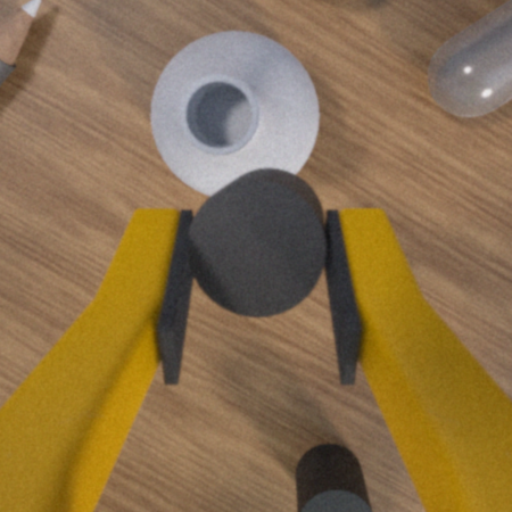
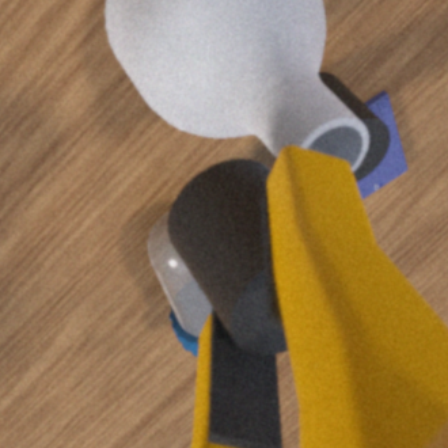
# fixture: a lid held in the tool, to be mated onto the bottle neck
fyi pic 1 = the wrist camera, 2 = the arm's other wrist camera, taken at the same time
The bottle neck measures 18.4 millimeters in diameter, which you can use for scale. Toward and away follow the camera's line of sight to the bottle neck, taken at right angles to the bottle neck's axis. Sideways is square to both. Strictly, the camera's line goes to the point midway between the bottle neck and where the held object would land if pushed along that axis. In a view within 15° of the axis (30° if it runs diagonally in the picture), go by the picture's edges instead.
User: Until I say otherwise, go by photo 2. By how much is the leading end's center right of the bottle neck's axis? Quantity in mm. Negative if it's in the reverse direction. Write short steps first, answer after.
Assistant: Leading end at (223, 211), bottle neck at (331, 156)
Gap along the axis ≈ 3.5 mm
Pushed straight on, it lands at (216, 201)
Its miss has a component of 117.9 px left
Scale that way ≈ 4.86 px/mm
Offset = 117.9 / 4.86 = 24.3 mm
Answer: -24.3
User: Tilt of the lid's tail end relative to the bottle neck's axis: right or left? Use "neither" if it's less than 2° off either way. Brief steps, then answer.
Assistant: Leading end at (223, 211)
10 mm back along its center line: (246, 240)
If it were straight, that would be at (245, 243)
The difference has a component of 2.9 px right
At about 5.19 px/mm, that's 2.9 / 5.19 = 0.6 mm
Its tail end leans asin(0.6 / 10) = 3° that way, so its leading end points left
Answer: right
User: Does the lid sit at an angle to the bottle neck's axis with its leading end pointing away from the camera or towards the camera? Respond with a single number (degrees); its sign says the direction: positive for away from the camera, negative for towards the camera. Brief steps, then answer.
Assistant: If it were straight, the lid would be seen about 47° from end-on
It's seen about 44° from end-on
Its tail end leans 47 - 44 = 3° towards the camera, so its leading end points away from the camera
Answer: 3
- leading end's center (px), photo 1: (269, 222)
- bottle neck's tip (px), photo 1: (218, 114)
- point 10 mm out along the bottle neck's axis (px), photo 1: (214, 114)
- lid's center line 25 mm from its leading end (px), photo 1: (257, 245)
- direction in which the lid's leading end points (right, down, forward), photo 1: [0.10, -0.11, 0.99]
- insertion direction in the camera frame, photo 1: [0.03, -0.11, 0.99]
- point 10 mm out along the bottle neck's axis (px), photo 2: (356, 184)
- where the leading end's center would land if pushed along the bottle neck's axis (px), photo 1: (269, 220)
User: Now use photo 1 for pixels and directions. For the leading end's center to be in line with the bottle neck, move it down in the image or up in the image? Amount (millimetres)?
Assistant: up, 24.1 mm
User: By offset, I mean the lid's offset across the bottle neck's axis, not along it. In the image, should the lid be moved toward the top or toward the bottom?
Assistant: Top
